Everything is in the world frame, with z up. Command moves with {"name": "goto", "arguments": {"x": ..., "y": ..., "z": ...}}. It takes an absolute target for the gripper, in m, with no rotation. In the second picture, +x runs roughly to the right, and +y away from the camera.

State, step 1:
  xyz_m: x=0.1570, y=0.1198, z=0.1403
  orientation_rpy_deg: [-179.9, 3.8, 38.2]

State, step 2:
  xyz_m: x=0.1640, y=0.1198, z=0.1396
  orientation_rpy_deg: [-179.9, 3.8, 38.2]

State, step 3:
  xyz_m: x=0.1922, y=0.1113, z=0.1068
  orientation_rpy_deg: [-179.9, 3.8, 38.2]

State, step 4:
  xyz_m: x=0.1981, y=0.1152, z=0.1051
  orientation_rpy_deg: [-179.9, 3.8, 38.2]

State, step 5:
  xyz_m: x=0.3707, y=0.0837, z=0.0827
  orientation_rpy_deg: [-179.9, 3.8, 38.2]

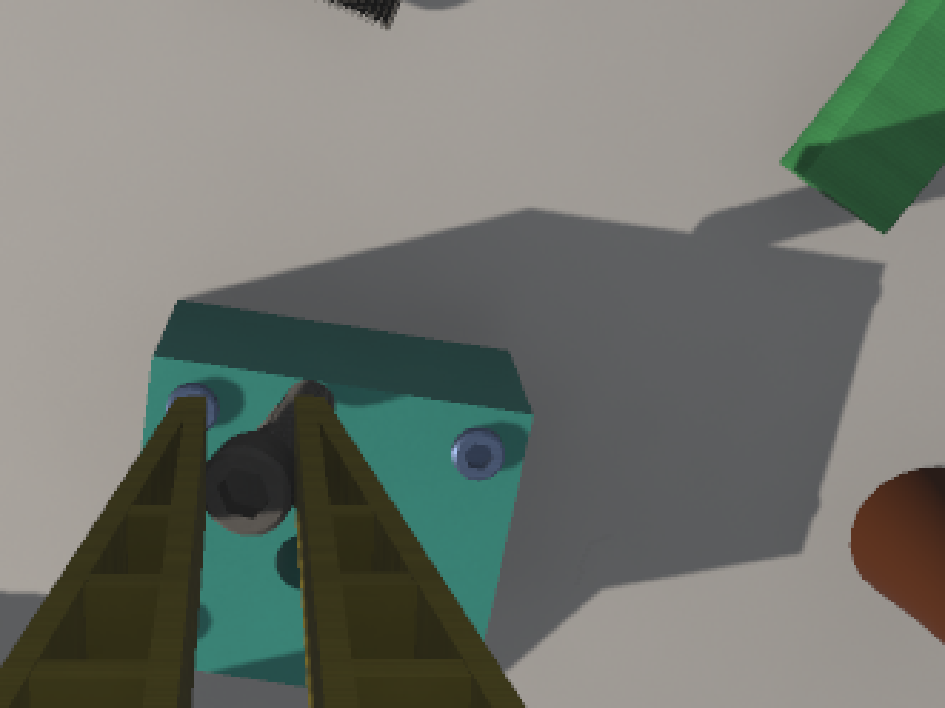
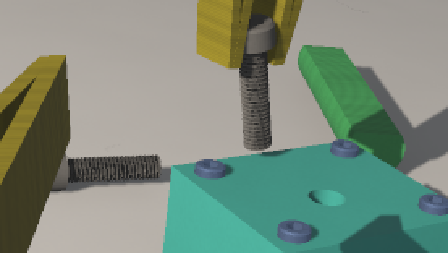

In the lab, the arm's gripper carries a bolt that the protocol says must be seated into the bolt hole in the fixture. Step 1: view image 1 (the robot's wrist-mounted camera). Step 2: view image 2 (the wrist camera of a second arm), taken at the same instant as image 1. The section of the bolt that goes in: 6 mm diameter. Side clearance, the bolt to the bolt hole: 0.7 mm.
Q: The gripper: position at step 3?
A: x=0.1922, y=0.1113, z=0.1068
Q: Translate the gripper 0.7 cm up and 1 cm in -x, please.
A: {"name": "goto", "arguments": {"x": 0.3607, "y": 0.0837, "z": 0.0897}}
